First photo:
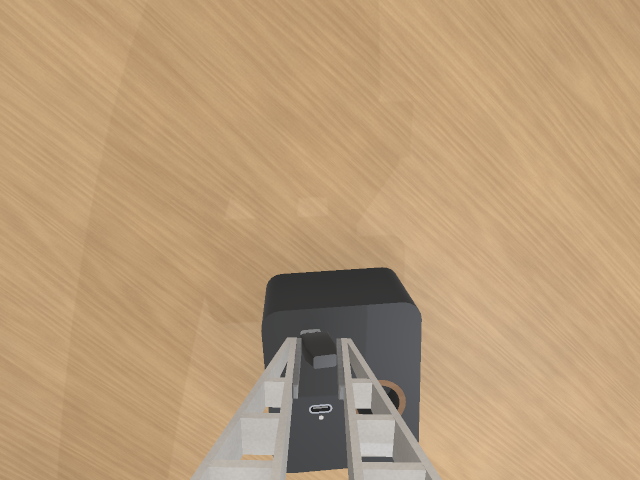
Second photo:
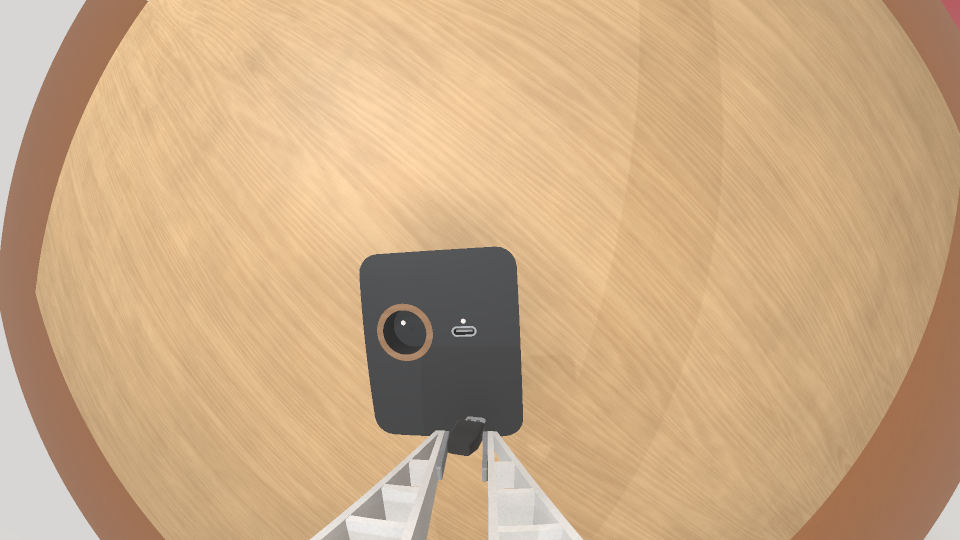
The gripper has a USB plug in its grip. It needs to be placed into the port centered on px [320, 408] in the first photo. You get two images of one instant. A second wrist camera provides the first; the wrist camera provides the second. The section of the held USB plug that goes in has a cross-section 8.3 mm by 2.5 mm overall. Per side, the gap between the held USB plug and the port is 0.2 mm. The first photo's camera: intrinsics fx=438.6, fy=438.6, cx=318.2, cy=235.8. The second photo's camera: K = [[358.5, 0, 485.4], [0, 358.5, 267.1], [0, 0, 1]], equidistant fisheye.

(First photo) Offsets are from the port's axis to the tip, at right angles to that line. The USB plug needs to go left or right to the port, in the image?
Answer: Right

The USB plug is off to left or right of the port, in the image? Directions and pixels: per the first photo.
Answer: Left

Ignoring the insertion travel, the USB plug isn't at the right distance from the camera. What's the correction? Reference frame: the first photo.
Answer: Move it farther from the camera.

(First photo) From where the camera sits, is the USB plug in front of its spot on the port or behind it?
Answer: in front

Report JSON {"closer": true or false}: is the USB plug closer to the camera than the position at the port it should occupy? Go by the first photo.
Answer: {"closer": true}

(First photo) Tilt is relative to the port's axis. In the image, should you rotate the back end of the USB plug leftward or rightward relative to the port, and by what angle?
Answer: Leftward, 10°

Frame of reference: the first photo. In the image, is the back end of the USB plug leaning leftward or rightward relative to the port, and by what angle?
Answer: Rightward, 10°

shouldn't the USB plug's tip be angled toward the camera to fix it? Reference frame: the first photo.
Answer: yes
